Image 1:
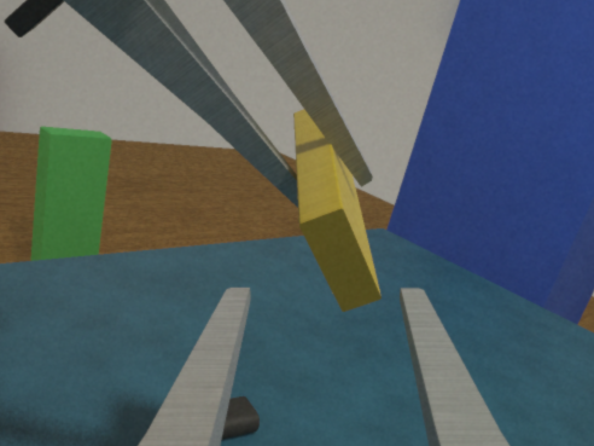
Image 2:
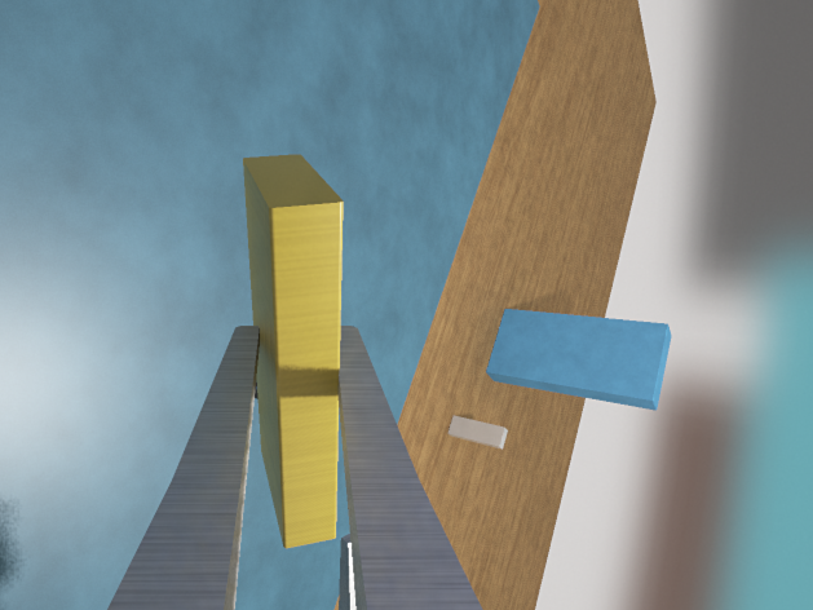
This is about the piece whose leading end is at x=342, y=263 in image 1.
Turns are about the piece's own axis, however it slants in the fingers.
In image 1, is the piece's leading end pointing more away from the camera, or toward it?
toward
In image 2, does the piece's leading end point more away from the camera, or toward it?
away
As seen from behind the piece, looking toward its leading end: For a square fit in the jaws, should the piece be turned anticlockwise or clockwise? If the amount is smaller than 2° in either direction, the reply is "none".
clockwise
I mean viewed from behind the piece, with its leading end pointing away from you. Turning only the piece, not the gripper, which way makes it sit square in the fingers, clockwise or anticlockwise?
clockwise
